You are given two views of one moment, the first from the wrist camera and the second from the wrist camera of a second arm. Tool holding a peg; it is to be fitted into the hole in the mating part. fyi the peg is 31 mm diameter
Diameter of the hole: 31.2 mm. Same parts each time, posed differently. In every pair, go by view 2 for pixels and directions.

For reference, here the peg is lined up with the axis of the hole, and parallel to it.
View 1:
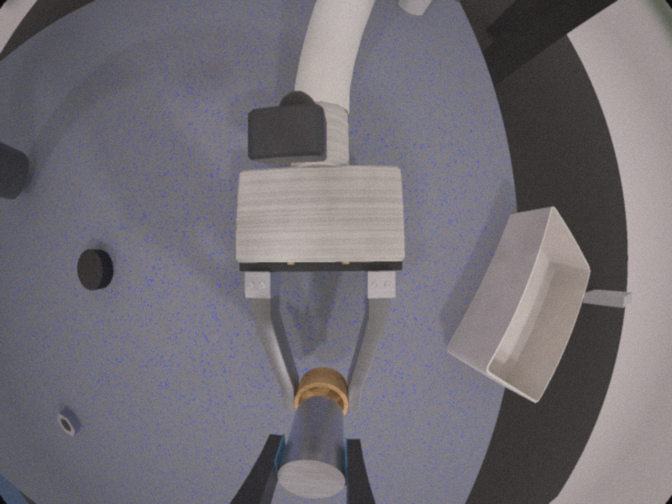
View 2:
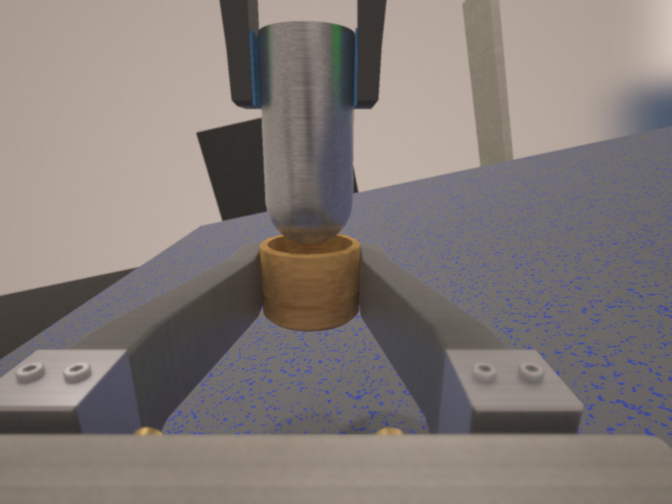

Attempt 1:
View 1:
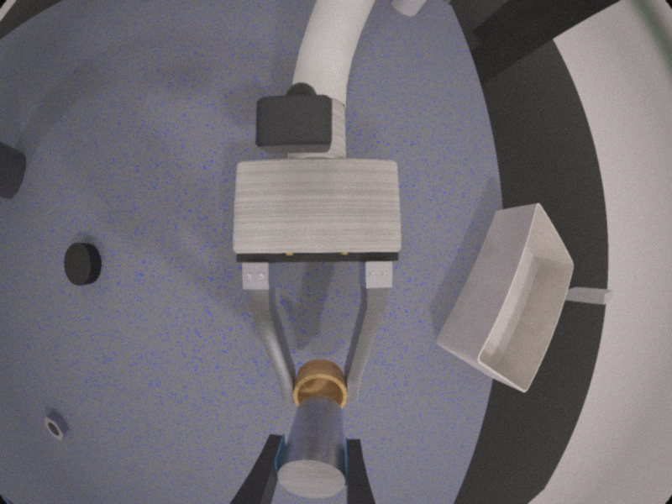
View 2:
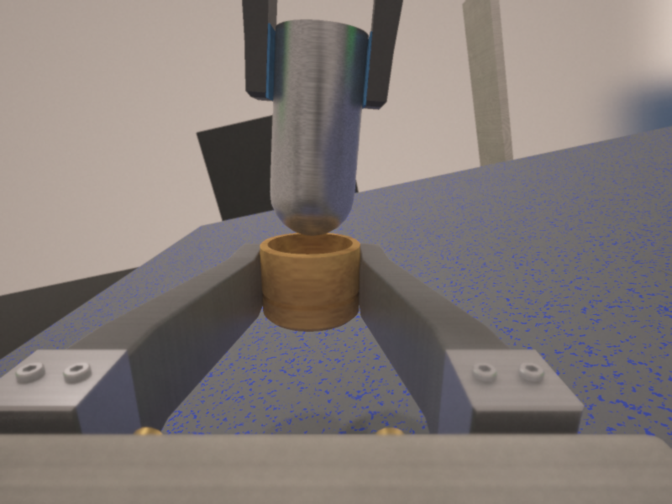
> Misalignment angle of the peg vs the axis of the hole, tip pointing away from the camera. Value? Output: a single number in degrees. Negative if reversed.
1
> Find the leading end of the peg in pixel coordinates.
[310, 233]
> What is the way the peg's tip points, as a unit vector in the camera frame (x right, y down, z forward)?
[-0.08, 0.96, 0.27]
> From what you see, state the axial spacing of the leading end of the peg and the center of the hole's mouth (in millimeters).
2 mm

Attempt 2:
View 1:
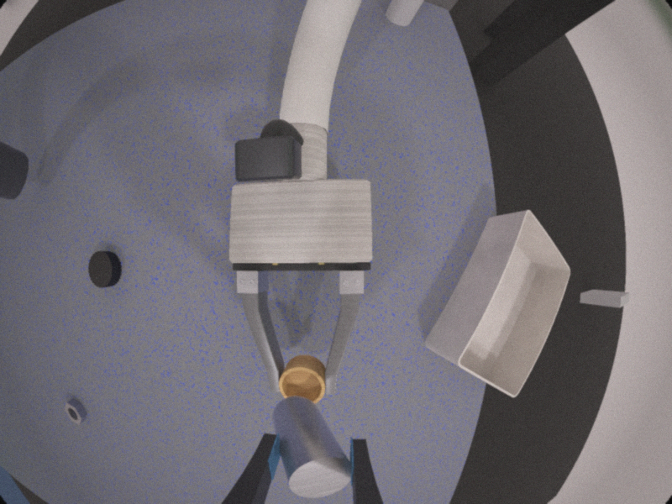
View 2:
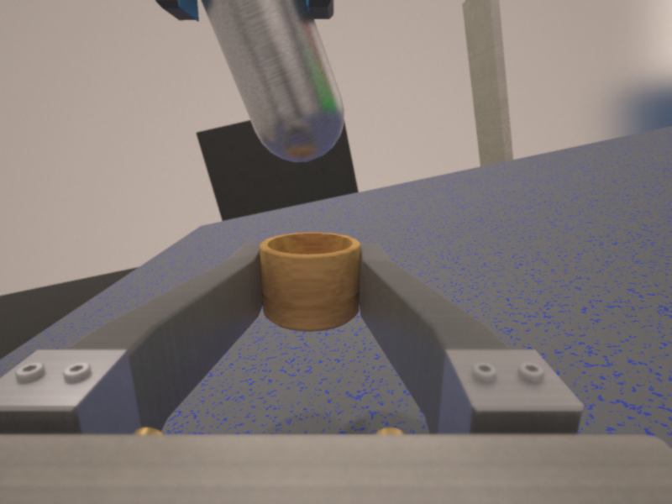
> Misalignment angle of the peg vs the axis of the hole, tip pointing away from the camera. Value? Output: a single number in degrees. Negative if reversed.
-1
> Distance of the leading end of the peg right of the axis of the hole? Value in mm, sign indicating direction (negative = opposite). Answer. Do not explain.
2
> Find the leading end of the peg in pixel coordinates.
[315, 158]
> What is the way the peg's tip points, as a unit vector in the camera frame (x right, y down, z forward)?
[0.35, 0.90, 0.25]
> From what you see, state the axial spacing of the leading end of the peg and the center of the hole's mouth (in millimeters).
30 mm

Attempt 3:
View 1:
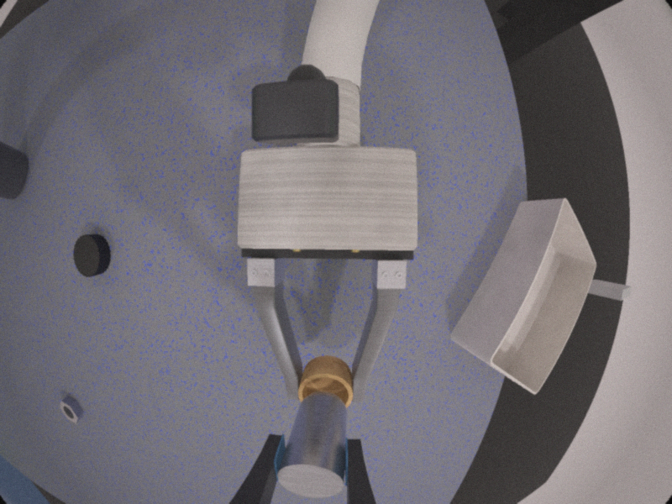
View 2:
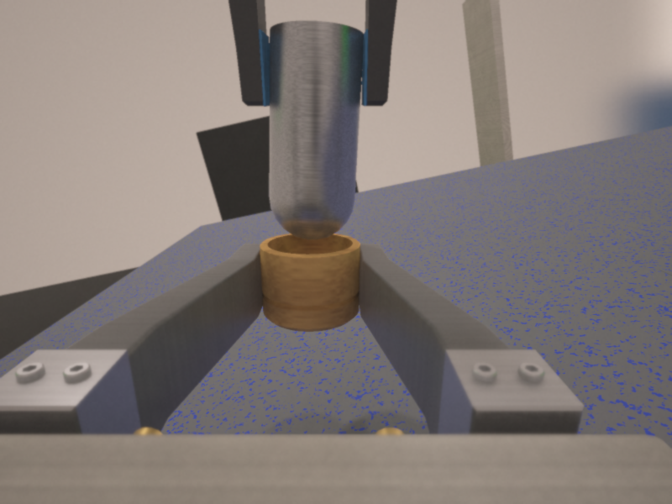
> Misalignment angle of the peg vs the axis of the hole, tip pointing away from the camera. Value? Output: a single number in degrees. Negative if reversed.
0
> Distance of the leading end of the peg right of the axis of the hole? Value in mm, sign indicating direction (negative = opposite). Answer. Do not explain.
0
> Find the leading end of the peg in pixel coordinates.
[311, 238]
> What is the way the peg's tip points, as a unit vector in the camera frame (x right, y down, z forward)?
[-0.04, 0.96, 0.27]
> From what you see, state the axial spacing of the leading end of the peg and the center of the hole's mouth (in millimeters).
1 mm
